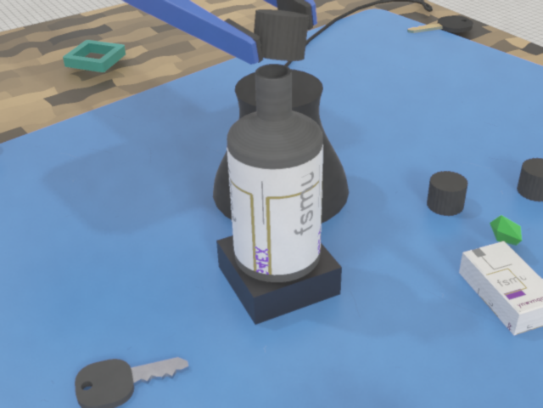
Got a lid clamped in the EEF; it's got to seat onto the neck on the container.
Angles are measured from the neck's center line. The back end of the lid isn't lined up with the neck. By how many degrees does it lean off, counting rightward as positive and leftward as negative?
+7°

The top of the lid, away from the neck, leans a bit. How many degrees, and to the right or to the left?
7° to the right

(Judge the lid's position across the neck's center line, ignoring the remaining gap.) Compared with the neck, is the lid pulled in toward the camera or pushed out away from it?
Pulled in

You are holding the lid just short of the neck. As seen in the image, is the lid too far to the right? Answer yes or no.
Yes

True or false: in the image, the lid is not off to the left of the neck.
True

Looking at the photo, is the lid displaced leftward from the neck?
No

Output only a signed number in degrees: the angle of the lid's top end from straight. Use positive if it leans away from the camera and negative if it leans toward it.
15
